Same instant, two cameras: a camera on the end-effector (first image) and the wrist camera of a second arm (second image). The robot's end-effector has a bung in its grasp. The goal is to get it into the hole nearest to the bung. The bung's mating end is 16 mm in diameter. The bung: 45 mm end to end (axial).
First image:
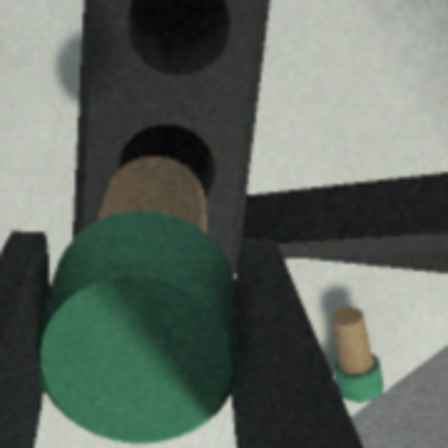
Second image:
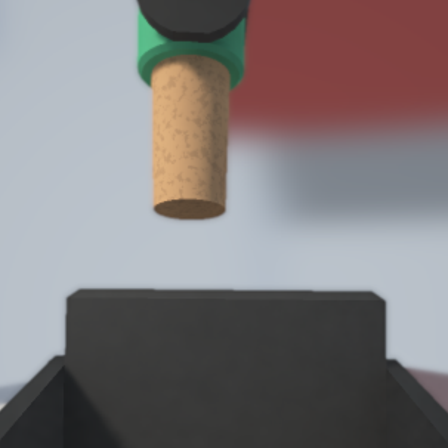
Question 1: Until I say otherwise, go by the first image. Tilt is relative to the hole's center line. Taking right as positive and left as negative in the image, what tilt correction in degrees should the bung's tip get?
-2°

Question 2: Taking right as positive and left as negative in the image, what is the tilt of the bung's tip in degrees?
2°

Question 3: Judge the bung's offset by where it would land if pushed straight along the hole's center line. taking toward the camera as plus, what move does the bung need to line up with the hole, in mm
-1.3 mm

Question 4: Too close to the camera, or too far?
Too close.

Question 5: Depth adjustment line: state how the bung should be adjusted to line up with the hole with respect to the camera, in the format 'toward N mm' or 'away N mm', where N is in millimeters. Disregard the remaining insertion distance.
away 1.3 mm

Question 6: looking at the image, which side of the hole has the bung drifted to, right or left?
left

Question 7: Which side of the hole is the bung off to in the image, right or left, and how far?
Left, 1.8 mm

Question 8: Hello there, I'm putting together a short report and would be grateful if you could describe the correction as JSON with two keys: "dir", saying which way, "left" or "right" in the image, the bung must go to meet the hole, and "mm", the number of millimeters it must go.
{"dir": "right", "mm": 1.8}
